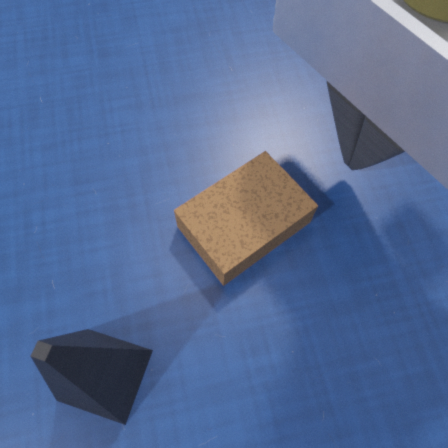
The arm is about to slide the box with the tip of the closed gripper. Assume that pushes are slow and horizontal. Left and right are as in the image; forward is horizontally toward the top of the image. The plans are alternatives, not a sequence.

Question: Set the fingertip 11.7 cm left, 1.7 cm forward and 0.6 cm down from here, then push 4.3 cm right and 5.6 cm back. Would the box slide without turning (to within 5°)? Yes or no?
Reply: Yes

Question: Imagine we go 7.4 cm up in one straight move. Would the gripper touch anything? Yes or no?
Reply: No

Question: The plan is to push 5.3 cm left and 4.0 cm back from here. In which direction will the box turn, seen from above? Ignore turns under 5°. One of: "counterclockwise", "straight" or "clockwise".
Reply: clockwise

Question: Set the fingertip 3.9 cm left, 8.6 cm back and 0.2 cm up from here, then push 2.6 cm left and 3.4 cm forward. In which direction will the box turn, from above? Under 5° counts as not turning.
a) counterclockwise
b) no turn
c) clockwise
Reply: b

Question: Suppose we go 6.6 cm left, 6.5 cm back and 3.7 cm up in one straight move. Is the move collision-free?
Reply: Yes.

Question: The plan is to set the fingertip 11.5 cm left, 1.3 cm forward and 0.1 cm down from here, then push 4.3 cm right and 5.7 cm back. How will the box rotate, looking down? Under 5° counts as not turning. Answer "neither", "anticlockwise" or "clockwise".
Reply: neither

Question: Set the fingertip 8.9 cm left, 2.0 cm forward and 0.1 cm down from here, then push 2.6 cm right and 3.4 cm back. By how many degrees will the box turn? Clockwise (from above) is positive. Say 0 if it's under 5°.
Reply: 22

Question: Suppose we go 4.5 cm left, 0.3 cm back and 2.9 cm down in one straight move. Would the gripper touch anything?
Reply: Yes

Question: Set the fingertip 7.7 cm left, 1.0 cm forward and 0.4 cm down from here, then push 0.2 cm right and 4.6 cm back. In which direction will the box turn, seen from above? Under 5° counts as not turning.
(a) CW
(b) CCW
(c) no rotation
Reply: a

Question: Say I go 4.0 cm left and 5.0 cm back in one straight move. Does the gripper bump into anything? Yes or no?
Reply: Yes

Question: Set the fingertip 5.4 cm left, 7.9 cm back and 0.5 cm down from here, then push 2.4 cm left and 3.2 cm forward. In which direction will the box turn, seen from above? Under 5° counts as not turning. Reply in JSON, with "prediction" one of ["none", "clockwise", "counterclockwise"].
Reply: {"prediction": "clockwise"}

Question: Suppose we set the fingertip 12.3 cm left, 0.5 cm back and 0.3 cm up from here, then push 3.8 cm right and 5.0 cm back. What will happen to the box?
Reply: It slides, and turns counterclockwise by about 40° (seen from above).

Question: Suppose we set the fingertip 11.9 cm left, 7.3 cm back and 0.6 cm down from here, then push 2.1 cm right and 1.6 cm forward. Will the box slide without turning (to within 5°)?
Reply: Yes

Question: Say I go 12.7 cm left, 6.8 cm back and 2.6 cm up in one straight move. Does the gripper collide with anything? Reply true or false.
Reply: true
